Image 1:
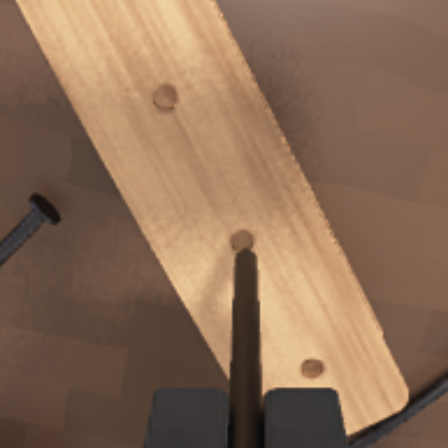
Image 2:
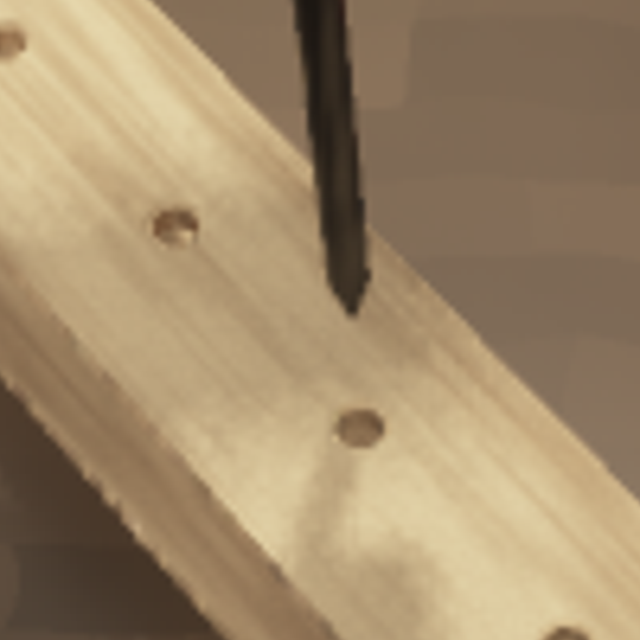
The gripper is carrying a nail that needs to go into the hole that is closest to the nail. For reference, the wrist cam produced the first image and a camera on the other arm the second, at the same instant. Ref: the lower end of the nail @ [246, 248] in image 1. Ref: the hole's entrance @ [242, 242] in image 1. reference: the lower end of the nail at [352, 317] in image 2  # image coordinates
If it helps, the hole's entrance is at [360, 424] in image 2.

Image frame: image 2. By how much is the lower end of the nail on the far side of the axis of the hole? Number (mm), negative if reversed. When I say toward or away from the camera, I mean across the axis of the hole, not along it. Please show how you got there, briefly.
Image 2: tip at [352, 317], hole at [360, 424]
Image 1: tip at [246, 248], hole at [242, 242]
Let g be the gap along the axis, d the offset away from image 2's camera, and s the offset to the right in image 2
s ≈ -0.4 mm
In image 2 it looks 9.4 mm out along the axis: 0.56 g + 0.83 d = 9.4
In image 1 it looks 1.1 mm out along the axis: 0.34 g - 0.91 d + 0.25 s = 1.1
Solving: g = 12.1 mm, d = 3.2 mm
Final answer: 3.2
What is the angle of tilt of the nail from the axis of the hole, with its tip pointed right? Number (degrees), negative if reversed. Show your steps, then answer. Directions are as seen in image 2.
Tip at [352, 317]
30 mm back along its center line: [327, 81]
If it were straight, that would be at [343, 78]
The difference has a component of 16.8 px left
At about 13.17 px/mm, that's 16.8 / 13.17 = 1.3 mm
Its tail end leans asin(1.3 / 30) = 2° that way, so its tip points right
Final answer: 2
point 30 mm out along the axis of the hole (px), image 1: [250, 310]
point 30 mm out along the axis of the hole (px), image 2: [353, 214]
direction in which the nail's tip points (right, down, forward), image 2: [0.03, 0.44, 0.90]
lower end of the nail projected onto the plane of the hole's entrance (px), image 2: [355, 396]
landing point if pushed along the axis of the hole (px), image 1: [243, 225]
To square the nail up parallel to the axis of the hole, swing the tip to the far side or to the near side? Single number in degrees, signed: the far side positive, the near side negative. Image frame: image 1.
0
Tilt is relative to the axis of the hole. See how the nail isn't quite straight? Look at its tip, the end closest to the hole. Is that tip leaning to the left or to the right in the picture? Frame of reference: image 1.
Right
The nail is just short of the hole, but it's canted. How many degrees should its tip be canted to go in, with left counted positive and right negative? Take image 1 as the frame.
+2°
